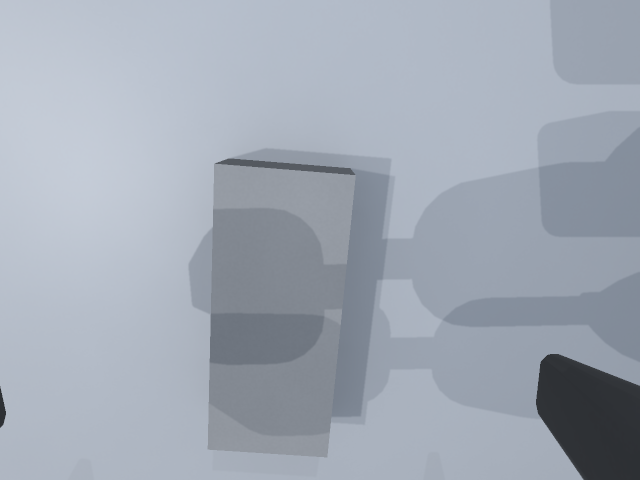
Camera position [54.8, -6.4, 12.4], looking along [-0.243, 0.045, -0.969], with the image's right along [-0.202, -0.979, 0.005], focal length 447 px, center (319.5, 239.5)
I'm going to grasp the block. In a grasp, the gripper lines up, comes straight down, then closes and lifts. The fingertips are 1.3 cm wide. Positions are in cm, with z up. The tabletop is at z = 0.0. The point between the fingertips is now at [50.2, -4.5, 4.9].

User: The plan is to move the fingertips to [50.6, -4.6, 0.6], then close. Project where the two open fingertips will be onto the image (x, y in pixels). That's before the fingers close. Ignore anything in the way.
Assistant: [103, 292] and [468, 285]

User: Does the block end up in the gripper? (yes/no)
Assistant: yes
